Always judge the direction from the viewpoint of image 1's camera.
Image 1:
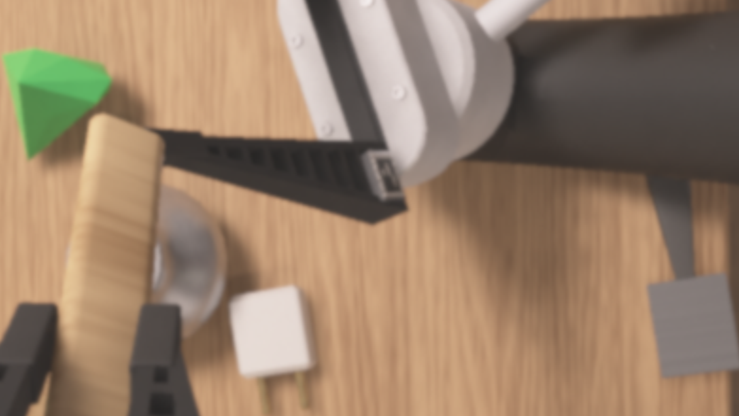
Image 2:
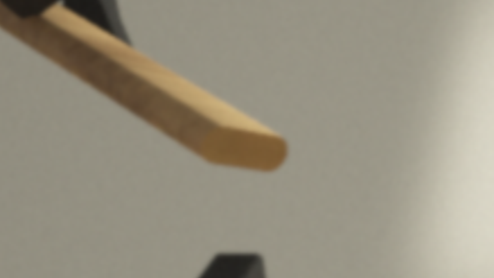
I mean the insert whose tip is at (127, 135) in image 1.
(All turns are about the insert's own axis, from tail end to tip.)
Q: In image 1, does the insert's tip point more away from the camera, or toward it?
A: Away
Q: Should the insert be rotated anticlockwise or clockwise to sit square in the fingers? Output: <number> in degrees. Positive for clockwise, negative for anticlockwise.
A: -26
